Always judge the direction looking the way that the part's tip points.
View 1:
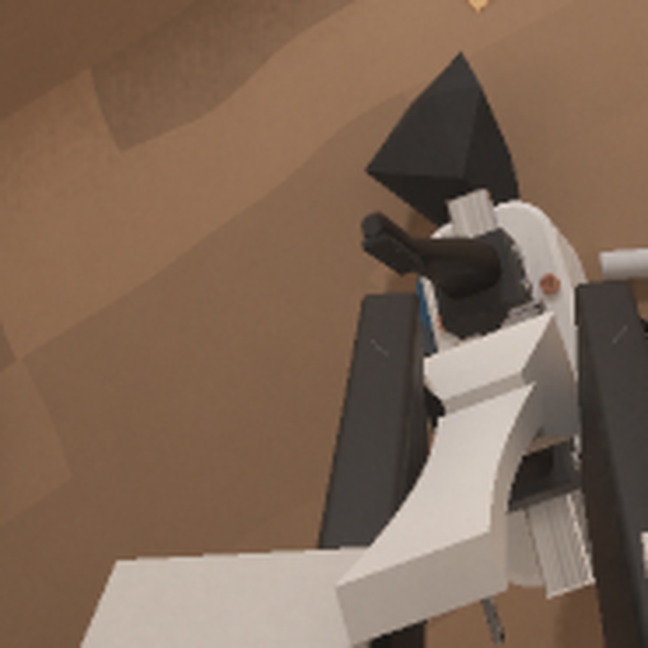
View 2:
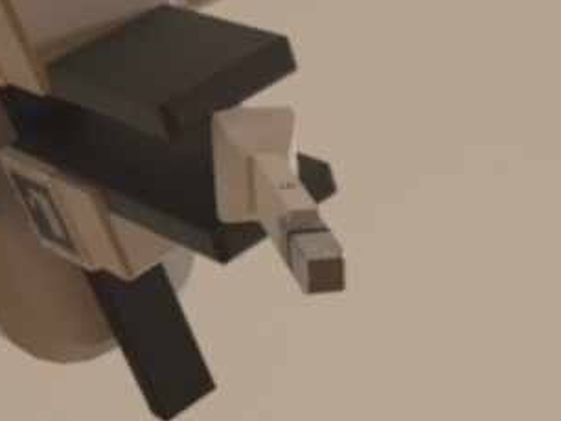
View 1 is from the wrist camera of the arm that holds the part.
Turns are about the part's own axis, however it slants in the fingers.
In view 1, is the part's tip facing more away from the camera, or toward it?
Away
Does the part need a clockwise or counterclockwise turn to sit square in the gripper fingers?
Clockwise
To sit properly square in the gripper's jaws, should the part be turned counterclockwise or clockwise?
Clockwise
